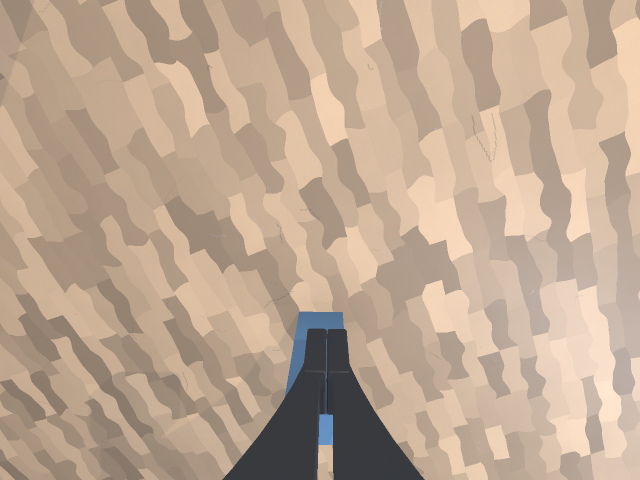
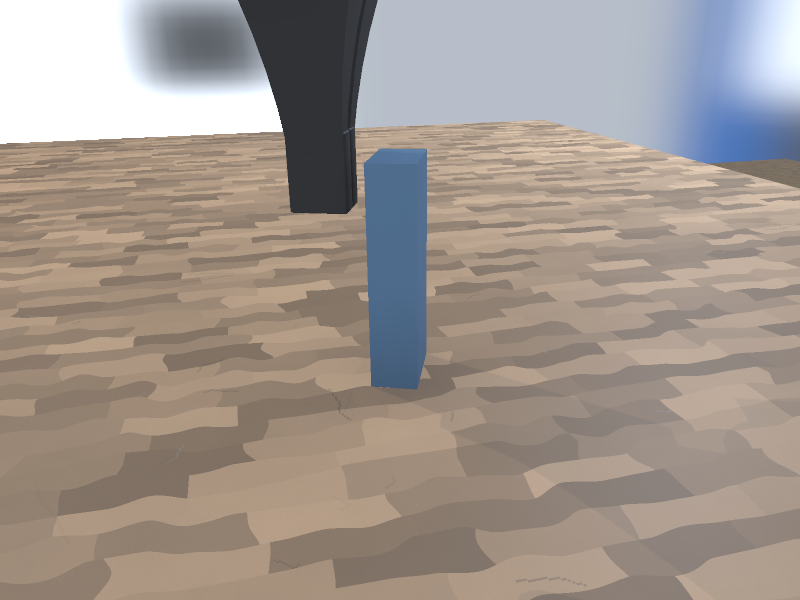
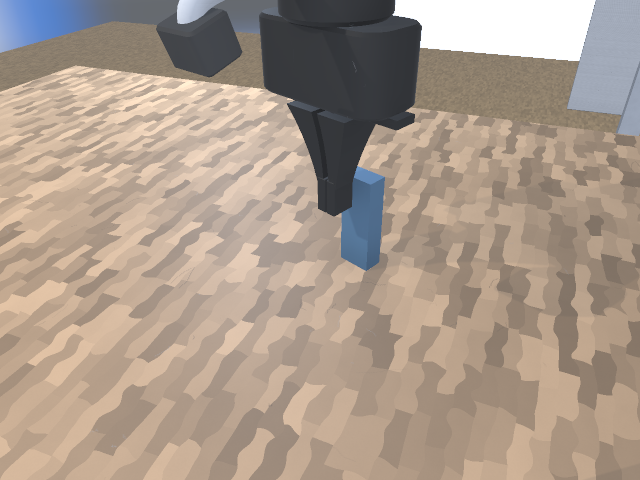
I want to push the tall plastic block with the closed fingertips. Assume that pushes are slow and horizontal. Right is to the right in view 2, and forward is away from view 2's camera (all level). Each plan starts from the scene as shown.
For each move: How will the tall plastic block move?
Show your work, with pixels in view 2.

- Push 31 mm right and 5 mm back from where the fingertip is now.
Center of mass: (398, 269)
Path: (325, 207) to (413, 209)
The push is 61 mm up, and the edge of the base is 9 mm past the center of mass.
Tipping takes table friction over about 0.1, and most tables have more.
Answer: It starts to tip over.

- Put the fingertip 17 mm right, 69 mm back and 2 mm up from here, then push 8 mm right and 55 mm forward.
Center of mass: (398, 269)
Path: (360, 266) to (394, 211)
The push is 63 mm up, and the edge of the base is 14 mm past the center of mass.
Tipping takes table friction over about 0.2, and most tables have more.
Answer: It starts to tip over.
